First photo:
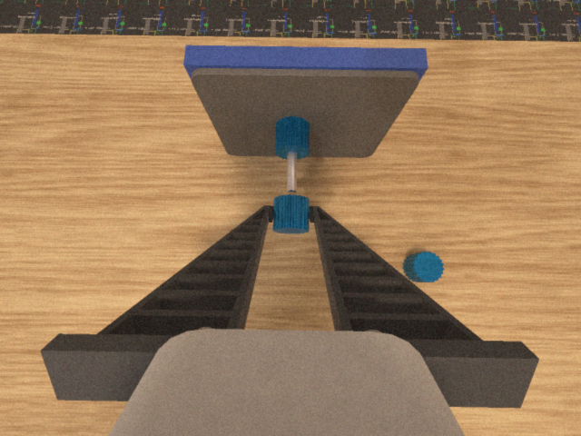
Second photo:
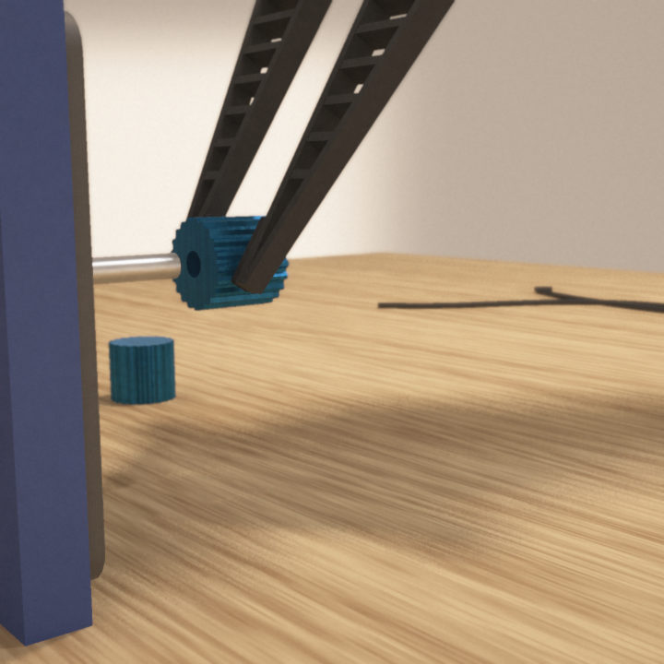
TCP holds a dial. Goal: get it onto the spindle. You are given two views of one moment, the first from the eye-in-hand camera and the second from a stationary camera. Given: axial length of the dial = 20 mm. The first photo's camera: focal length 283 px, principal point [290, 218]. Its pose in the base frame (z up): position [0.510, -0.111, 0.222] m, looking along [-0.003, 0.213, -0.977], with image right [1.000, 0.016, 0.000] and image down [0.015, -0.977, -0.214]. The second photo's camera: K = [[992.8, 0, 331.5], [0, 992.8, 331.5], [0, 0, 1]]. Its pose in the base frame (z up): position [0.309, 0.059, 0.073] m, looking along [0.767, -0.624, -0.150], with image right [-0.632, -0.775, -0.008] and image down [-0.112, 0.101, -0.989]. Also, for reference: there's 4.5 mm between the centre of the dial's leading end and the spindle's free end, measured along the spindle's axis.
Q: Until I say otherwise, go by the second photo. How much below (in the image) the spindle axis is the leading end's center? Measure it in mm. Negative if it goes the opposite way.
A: 0.0

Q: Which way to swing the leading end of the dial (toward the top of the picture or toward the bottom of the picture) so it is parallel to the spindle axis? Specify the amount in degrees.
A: 0 degrees

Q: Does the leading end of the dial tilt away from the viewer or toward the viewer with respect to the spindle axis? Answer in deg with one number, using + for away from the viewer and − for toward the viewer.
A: 0

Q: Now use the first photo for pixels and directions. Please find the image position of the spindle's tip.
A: [291, 192]

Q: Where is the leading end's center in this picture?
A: [291, 199]

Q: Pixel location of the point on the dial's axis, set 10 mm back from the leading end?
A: [291, 215]

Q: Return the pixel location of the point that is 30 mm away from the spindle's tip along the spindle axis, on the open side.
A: [290, 240]

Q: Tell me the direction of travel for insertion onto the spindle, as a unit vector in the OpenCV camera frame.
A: [0.02, -0.98, 0.21]

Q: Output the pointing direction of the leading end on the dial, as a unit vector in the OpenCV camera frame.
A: [0.02, -0.98, 0.21]

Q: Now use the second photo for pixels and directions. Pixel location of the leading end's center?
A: [193, 264]

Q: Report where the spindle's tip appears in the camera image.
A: [176, 265]

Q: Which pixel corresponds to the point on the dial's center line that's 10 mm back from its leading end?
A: [229, 261]

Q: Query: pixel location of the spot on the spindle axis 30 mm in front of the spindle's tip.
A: [281, 258]

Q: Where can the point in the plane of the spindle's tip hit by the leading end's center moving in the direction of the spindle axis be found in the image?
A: [176, 265]

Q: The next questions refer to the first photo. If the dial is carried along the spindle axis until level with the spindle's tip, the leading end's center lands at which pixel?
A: [291, 192]

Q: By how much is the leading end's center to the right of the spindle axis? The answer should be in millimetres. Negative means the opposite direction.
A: 0.0
